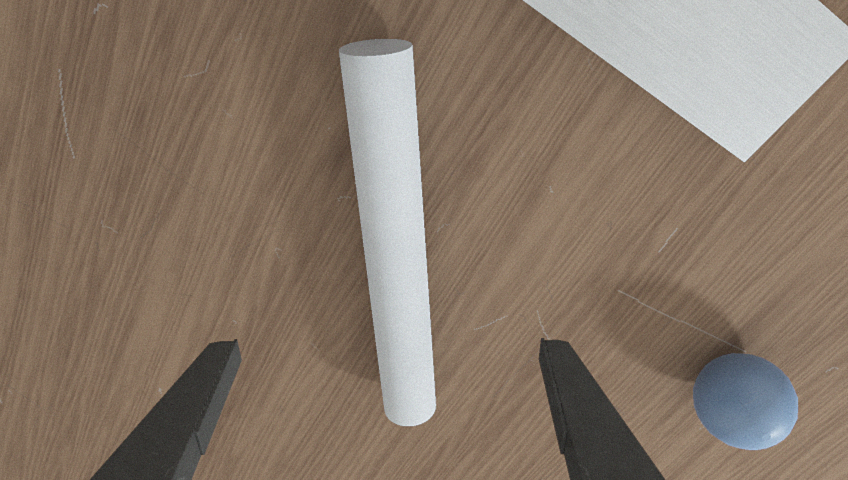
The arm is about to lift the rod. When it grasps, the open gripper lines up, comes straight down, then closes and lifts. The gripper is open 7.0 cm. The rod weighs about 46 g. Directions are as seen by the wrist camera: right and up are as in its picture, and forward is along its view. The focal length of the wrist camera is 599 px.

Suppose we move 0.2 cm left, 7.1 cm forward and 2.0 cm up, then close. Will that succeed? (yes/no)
yes

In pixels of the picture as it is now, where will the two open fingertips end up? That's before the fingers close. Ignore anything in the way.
[295, 255] and [494, 254]

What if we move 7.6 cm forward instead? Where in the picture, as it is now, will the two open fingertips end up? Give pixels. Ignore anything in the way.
[304, 310] and [498, 310]

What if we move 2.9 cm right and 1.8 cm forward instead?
[368, 337] and [635, 336]
